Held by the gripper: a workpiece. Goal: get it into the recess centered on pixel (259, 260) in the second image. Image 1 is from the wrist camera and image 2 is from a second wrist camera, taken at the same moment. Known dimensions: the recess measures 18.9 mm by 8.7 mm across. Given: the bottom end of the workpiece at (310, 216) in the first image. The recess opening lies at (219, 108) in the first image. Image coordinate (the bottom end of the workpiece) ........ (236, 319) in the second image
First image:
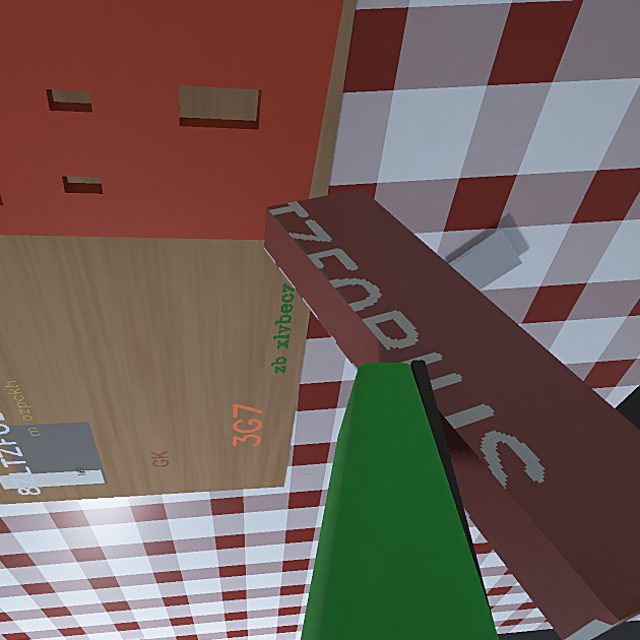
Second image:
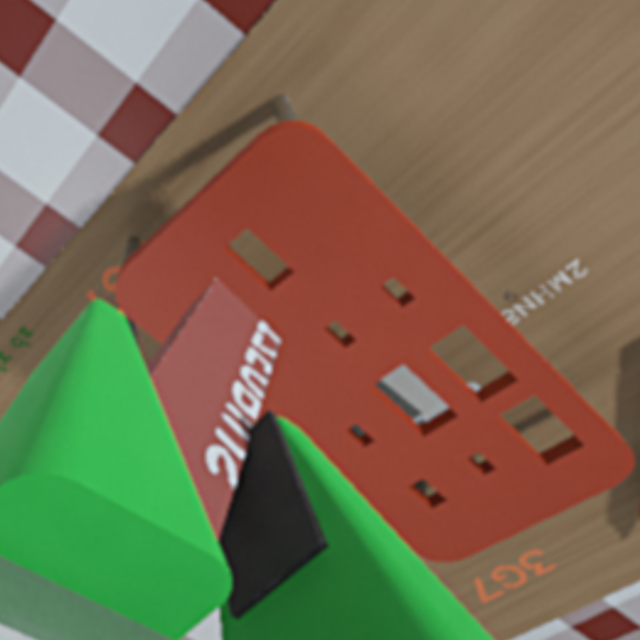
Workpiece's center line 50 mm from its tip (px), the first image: (508, 426)
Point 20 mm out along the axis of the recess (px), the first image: (225, 143)
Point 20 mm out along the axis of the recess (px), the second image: (265, 297)
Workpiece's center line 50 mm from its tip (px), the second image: (180, 431)
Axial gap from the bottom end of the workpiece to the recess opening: 0.0470 m
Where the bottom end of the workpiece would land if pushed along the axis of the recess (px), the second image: (228, 227)
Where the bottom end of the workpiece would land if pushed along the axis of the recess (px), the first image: (275, 115)
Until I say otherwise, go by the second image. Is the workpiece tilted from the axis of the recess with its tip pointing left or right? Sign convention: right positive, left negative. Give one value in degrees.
10
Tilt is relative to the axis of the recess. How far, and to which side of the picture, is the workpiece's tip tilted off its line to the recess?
10° to the right
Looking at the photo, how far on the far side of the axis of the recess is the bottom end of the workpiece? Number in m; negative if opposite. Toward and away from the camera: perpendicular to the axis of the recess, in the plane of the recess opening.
-0.0113
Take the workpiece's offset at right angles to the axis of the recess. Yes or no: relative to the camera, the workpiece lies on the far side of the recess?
No
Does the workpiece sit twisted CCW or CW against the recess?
It sits twisted 4° CCW.
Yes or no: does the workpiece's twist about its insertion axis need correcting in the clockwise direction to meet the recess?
Yes
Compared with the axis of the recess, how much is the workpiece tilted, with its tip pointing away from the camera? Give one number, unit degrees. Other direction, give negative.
13
